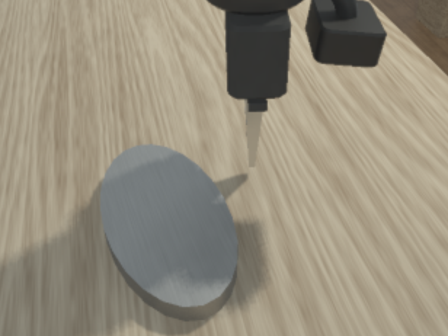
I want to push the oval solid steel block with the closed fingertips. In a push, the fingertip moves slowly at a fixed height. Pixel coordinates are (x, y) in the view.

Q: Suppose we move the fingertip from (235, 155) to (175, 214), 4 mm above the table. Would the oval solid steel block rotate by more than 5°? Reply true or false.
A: false
